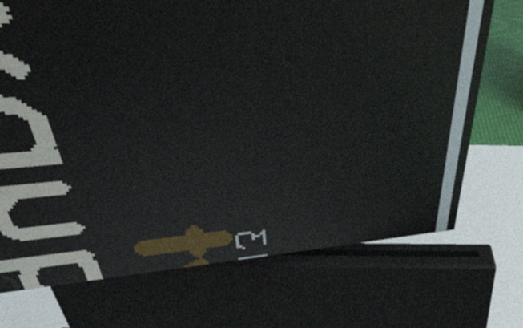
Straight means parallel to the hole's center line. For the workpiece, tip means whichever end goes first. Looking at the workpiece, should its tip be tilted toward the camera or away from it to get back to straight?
toward
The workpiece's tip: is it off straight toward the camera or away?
Away, by 3°.
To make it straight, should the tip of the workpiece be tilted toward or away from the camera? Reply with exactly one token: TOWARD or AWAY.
TOWARD
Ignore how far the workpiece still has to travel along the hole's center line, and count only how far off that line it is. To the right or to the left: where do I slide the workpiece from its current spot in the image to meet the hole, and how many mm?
To the right, 2.9 mm
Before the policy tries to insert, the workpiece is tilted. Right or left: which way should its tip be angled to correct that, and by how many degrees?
Right, 3 degrees
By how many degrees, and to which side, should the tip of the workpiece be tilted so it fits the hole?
3° to the right
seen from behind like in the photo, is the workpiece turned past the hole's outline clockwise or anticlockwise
anticlockwise
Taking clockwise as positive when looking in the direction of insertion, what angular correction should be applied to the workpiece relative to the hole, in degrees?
18°
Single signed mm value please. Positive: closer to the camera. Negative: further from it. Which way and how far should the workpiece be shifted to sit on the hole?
-3.8
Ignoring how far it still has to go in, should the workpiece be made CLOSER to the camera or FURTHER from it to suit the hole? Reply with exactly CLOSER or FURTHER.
FURTHER
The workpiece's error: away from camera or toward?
Toward the camera.
